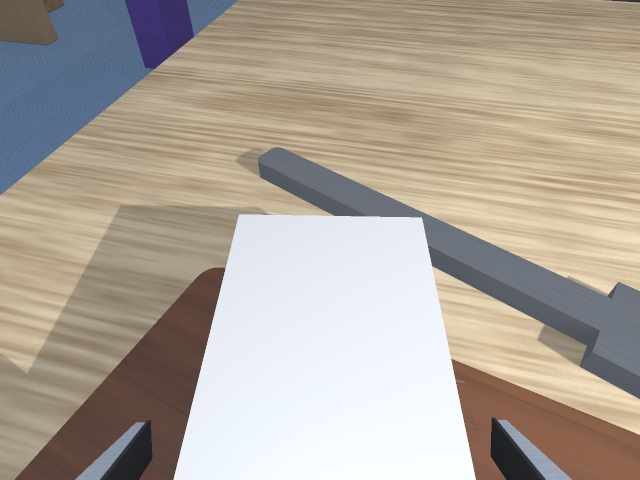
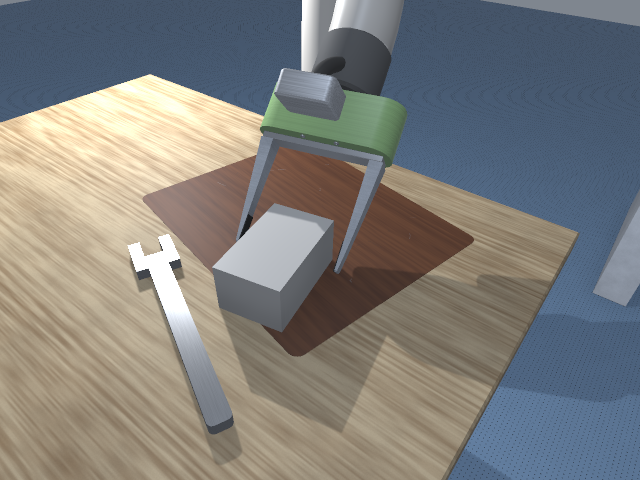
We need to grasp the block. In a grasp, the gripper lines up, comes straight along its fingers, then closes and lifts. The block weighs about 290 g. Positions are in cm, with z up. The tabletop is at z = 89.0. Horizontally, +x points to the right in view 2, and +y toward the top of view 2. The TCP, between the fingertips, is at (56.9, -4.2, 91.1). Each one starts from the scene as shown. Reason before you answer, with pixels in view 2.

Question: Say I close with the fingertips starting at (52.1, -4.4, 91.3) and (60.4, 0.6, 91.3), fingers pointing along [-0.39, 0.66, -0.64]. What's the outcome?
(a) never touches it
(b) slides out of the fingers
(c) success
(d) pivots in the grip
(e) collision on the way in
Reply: Open fingertips: (233, 256) and (323, 225)
Their height above the table: 2.3 cm
Way in: a finger hits the block at (248, 260).
Answer: e

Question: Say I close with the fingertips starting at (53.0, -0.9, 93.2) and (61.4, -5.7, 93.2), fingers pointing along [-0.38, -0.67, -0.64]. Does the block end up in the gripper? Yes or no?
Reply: Open fingertips: (246, 217) and (335, 251)
Their height above the table: 4.2 cm
Way in: clear.
The fingers overlap it by 1.7 cm from their tips.
Width at the pads: 6.4 cm
Once gripped, the pads press on it about 5° from head-on.
Weight: about 290 g
Center of mass: (278, 263)
The pads can hold that.
Answer: Yes

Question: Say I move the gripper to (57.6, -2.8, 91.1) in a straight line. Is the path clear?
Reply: Path of the gripper's tip: (286, 257) to (294, 247)
Height above the table: 2.1 cm to 2.1 cm
Nothing is in the way.
Answer: Yes

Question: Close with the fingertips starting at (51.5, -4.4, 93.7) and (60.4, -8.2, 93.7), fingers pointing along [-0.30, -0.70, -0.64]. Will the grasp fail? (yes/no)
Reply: Open fingertips: (225, 236) and (324, 266)
Their height above the table: 4.7 cm
Way in: clear.
The fingers overlap it by 1.0 cm from their tips.
Width at the pads: 6.3 cm
Once gripped, the pads press on it head-on.
Weight: about 290 g
Center of mass: (278, 263)
The pads can hold that.
Answer: no

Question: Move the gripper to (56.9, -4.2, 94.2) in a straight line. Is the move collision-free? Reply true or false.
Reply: Path of the gripper's tip: (286, 257) to (285, 231)
Height above the table: 2.1 cm to 5.2 cm
Nothing is in the way.
Answer: true
